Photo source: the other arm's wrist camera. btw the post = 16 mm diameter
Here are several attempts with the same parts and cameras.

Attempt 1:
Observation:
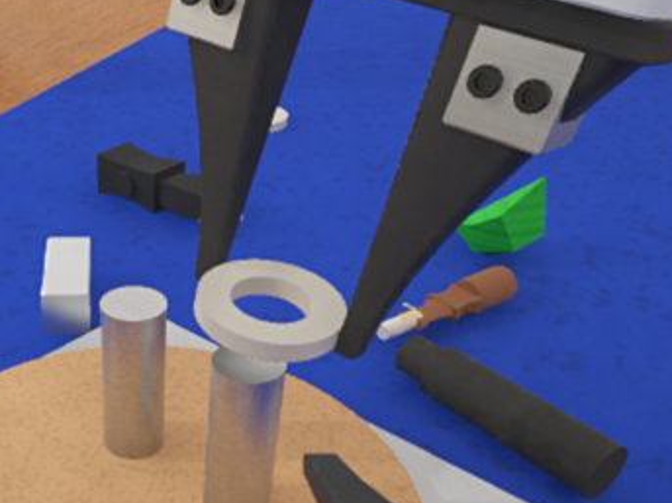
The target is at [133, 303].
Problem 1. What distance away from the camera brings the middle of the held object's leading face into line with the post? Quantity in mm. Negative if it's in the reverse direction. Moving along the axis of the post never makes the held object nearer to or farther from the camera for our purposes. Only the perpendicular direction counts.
12.1

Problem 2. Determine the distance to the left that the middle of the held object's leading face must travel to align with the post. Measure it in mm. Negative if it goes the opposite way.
30.6

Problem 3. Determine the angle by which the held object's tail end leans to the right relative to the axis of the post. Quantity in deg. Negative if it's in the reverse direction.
5
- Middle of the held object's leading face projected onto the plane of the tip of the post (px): [265, 336]
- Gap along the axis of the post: 5.0 mm

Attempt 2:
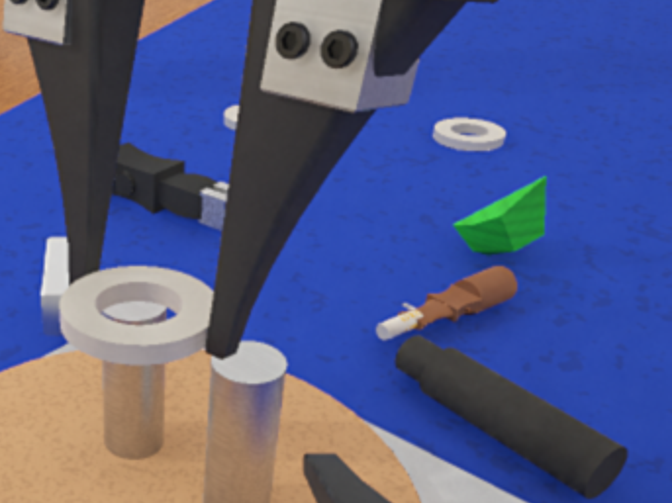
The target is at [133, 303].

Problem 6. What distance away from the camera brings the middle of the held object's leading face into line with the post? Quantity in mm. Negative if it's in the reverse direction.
26.3

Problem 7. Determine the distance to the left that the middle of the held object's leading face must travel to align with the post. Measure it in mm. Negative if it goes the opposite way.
1.1

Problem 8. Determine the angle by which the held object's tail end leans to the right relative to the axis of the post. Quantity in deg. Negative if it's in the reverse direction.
1
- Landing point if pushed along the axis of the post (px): [138, 366]
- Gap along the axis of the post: 10.9 mm

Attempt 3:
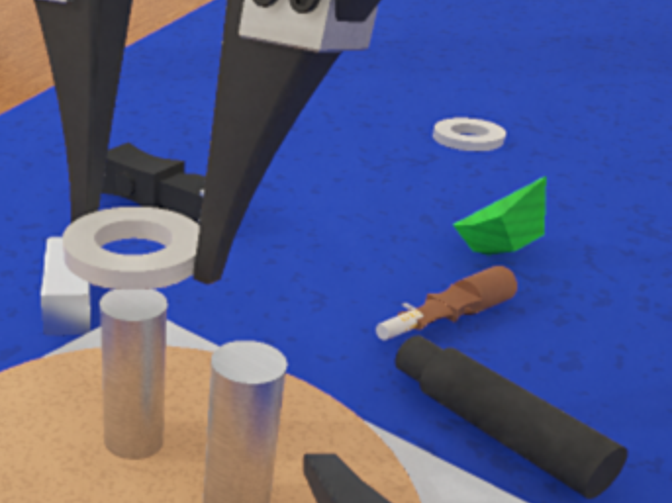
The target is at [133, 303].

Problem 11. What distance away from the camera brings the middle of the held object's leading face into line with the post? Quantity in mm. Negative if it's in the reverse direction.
0.0

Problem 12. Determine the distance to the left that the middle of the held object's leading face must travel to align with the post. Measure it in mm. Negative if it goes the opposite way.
0.0

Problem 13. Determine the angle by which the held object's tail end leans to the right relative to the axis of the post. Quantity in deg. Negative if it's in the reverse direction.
0
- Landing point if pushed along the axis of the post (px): [133, 303]
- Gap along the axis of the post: 12.7 mm

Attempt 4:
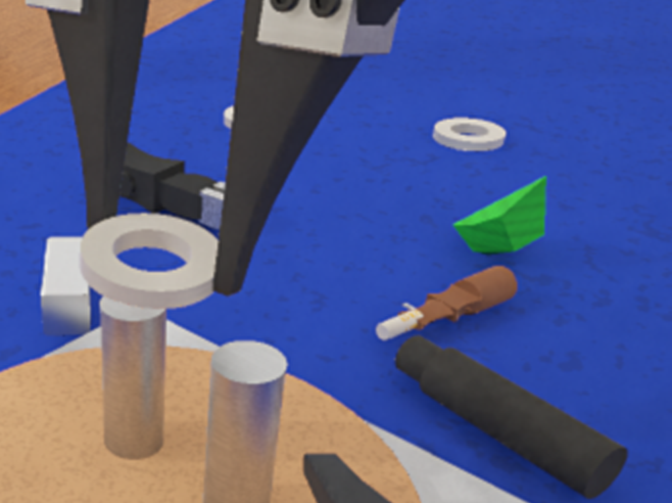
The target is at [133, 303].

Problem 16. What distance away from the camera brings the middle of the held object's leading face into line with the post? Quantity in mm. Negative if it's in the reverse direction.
4.3

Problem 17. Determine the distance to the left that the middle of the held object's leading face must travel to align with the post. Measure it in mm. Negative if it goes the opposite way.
3.9

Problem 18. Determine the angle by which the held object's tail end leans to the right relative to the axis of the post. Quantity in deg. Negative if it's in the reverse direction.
4
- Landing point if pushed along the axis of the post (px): [149, 312]
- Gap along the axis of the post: 11.9 mm

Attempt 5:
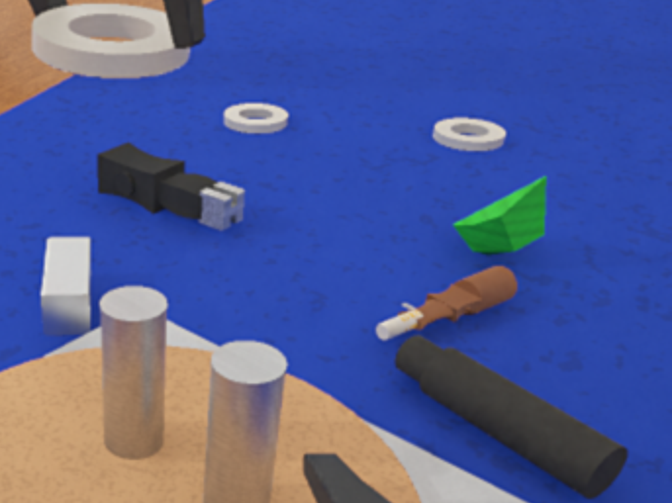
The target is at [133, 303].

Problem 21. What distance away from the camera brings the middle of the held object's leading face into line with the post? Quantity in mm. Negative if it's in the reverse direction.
-4.4

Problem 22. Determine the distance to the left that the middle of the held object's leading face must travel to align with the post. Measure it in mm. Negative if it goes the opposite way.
-4.6

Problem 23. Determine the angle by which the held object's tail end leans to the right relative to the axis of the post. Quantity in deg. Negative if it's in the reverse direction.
4
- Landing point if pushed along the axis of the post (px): [114, 294]
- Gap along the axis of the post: 58.0 mm
